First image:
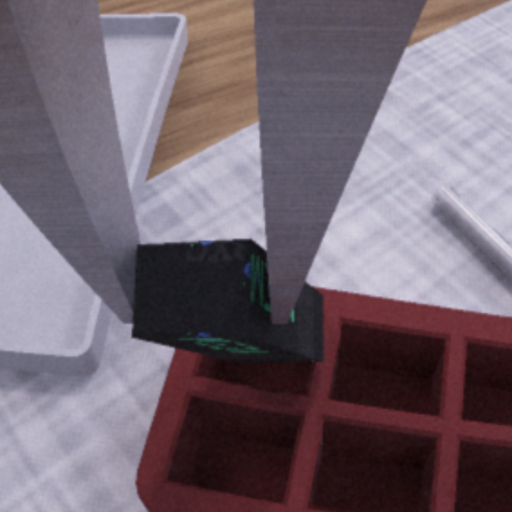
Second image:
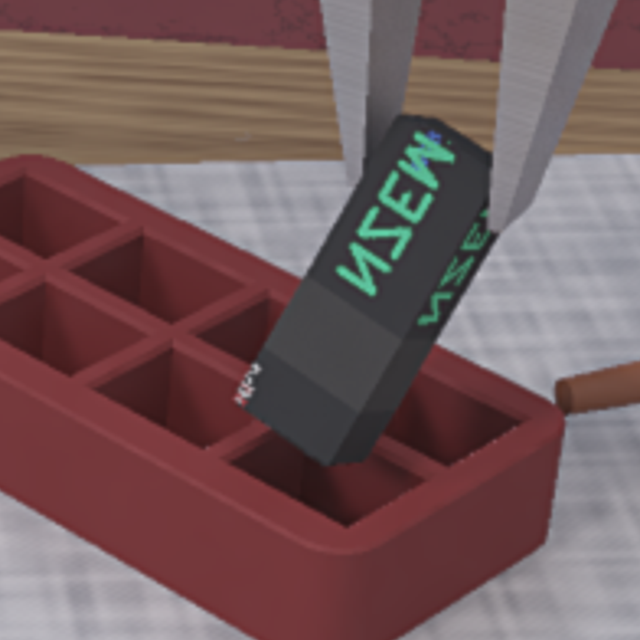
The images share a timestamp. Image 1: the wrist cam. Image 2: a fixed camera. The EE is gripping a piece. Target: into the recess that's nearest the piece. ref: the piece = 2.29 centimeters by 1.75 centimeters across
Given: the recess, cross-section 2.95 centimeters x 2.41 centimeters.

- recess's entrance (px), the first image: (259, 345)
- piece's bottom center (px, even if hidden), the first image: (282, 329)
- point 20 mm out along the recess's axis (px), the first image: (255, 304)
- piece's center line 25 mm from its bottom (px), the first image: (253, 317)
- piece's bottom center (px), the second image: (297, 433)
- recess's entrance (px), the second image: (326, 466)
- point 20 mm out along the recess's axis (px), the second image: (337, 377)
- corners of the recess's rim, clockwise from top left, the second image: (226, 458), (308, 412), (427, 475), (346, 523)
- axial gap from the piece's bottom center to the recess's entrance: 6 mm
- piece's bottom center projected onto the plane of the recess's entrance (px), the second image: (294, 459)
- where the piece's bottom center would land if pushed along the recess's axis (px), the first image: (282, 340)
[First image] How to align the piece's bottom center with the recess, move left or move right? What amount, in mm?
6 mm left
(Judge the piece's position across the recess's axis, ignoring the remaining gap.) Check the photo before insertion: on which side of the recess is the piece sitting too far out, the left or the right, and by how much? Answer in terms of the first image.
The right, 6 mm
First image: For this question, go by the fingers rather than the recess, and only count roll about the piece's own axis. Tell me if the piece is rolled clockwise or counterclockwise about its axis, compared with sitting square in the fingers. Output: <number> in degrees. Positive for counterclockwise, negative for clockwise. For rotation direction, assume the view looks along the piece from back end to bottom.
-1.2
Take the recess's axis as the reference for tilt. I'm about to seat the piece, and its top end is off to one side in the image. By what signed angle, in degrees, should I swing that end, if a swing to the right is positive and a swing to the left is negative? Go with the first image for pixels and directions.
16.0°
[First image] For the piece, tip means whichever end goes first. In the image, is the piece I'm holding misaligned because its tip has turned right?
Yes
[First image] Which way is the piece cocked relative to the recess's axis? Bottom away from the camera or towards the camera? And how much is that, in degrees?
23.7° away
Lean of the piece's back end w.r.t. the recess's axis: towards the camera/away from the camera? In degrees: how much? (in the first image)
23.7° towards
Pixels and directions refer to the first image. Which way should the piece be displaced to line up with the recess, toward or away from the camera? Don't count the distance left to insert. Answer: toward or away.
toward
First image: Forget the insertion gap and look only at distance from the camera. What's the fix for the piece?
Move it toward the camera.
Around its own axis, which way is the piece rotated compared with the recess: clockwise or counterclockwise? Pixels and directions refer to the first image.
counterclockwise
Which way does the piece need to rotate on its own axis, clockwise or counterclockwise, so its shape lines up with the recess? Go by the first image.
clockwise
